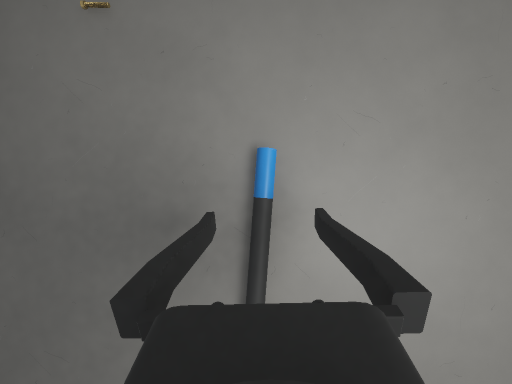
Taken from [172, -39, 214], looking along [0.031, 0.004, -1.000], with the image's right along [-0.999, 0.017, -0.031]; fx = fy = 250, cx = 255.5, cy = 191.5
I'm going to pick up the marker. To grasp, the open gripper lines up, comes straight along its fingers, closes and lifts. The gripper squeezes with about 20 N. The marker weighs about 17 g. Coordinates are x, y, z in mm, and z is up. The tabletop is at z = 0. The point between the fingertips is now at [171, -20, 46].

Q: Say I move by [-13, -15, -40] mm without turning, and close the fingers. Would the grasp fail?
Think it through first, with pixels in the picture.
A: Open fingertips: [239, 197] and [319, 194]
Their height above the table: 5 mm
Way in: clear.
The fingers overlap it by 14 mm from their tips.
Width at the pads: 19 mm
Once gripped, the pads press on it head-on.
Weight: about 17 g
Center of mass: [260, 233]
The pads can hold that.
Answer: No
